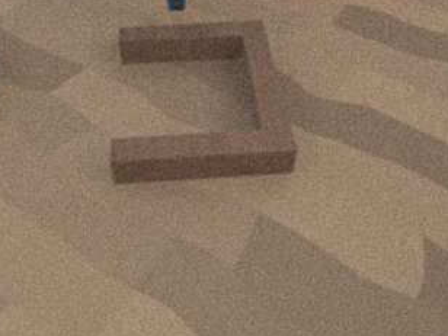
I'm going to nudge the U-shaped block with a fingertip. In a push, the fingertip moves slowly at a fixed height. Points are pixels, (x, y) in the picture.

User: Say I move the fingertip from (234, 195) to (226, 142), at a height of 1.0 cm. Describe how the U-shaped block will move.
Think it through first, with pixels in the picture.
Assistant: In the picture, it goes mostly up.
The center of mass is at (217, 91).
The push's line passes through the center of mass.
Pushing up, through the center of mass, slides it with almost no turn.
Answer: It slides along with almost no turn.
